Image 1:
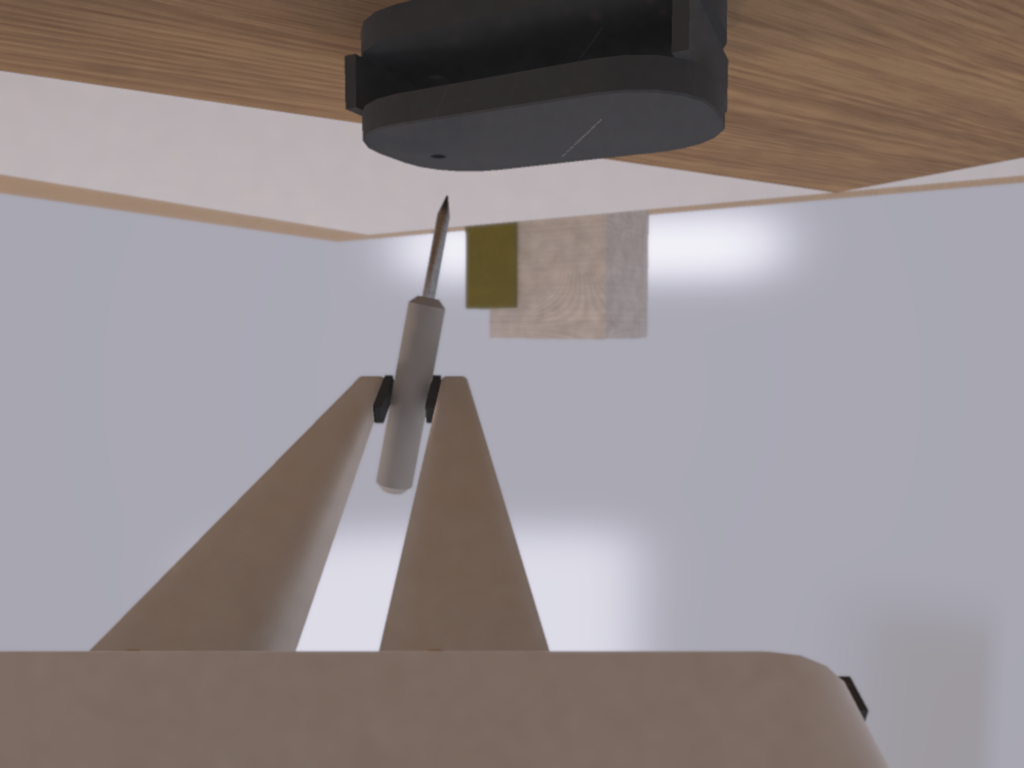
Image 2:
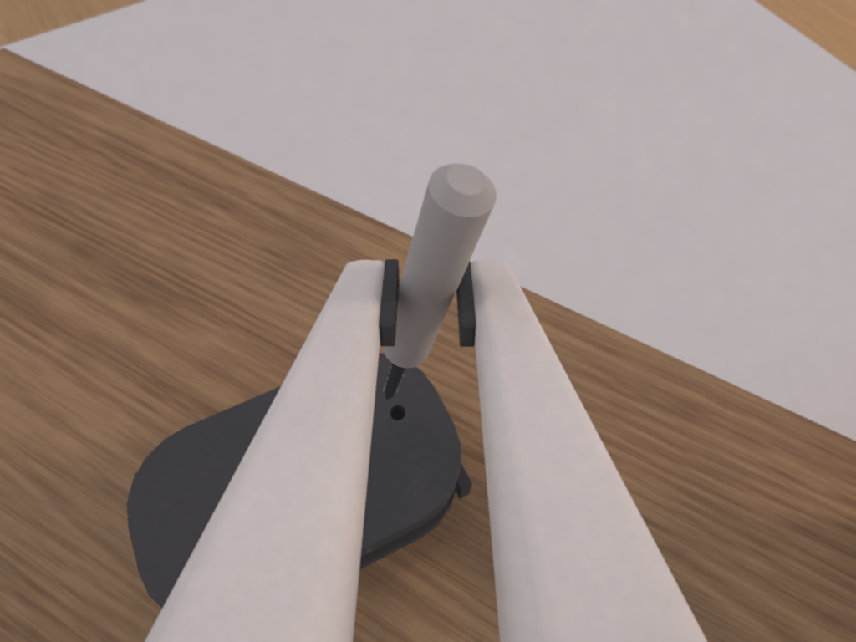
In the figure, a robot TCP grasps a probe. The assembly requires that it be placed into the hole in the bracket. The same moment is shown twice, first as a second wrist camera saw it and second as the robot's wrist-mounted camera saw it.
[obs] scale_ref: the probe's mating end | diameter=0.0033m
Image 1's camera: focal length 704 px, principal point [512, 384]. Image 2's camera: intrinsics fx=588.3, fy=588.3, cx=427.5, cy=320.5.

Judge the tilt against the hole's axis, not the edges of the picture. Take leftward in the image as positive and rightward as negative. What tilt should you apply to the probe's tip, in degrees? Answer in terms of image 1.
11°

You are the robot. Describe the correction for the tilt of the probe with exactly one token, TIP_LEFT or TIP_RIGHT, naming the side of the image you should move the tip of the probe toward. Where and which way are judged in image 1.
TIP_LEFT

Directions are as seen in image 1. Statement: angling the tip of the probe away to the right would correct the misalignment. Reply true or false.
false

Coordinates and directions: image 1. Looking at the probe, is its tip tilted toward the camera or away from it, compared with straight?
toward

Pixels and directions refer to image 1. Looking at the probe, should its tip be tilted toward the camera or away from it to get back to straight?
away

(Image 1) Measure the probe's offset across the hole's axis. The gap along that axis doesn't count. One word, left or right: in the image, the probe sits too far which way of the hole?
right
